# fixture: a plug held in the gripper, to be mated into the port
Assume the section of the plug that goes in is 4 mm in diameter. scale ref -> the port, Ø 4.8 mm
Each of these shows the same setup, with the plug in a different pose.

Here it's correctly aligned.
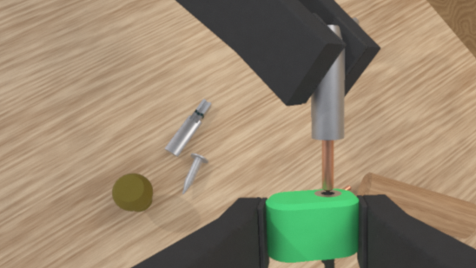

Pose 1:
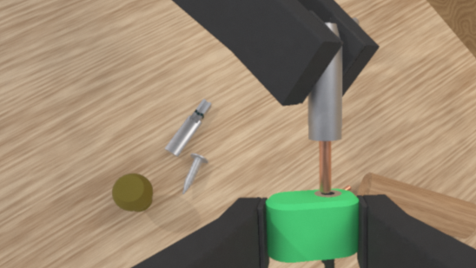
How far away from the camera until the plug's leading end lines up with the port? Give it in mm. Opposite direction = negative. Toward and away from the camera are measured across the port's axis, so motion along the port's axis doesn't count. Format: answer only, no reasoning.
3
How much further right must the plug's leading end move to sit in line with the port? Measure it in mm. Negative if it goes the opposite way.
1
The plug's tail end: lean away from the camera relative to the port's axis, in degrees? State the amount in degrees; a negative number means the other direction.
0.0
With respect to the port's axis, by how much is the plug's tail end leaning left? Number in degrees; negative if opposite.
0.0

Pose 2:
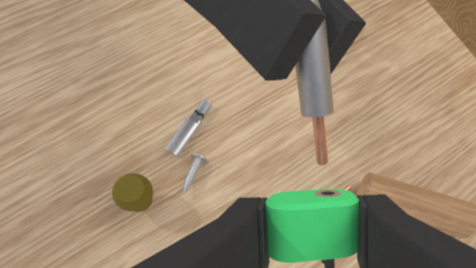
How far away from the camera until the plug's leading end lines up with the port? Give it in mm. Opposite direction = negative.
-3
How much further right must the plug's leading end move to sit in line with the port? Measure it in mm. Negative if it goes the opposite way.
2
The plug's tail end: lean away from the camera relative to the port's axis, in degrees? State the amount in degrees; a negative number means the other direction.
-8.0
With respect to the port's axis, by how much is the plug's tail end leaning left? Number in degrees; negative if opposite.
5.3

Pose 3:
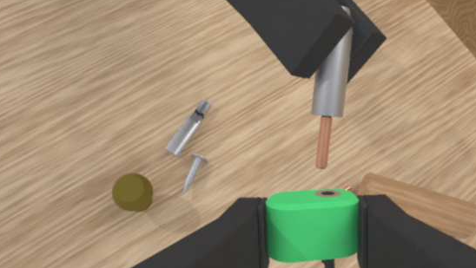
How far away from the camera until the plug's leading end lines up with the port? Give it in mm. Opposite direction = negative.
-2
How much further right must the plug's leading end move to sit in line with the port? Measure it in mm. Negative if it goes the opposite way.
2
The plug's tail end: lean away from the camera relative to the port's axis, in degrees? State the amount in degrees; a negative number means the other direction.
6.7
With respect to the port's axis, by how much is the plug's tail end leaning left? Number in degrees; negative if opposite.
-6.6
